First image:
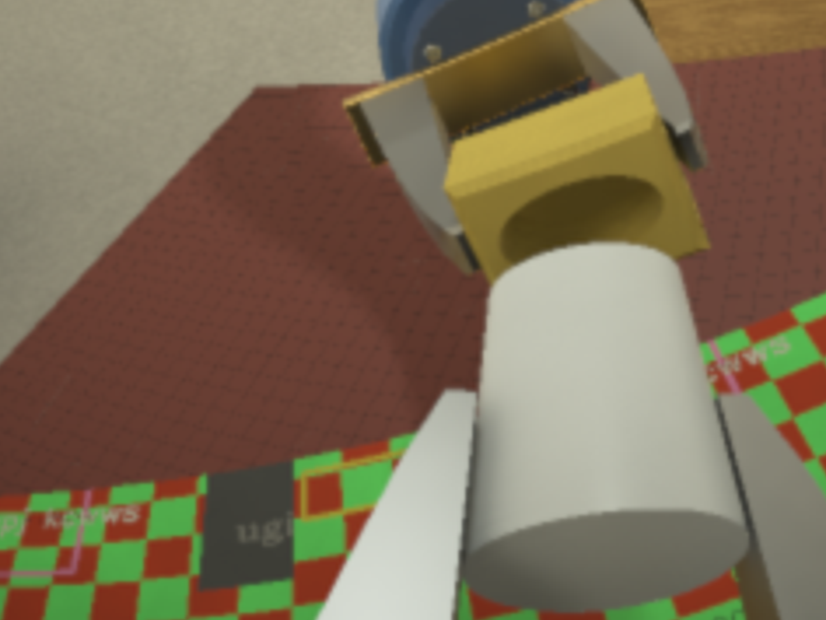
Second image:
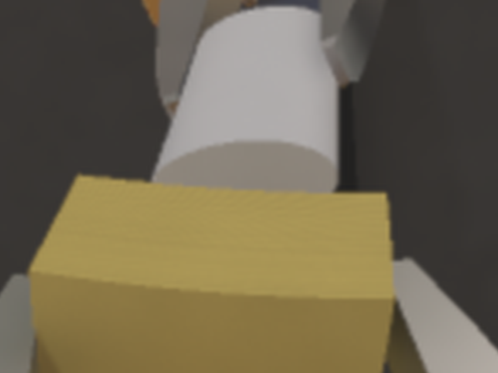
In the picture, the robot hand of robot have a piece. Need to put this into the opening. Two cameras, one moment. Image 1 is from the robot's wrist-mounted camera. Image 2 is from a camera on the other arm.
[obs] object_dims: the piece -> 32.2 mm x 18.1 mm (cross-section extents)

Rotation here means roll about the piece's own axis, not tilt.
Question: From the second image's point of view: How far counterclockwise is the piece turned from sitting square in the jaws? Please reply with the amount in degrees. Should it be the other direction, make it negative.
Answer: -13
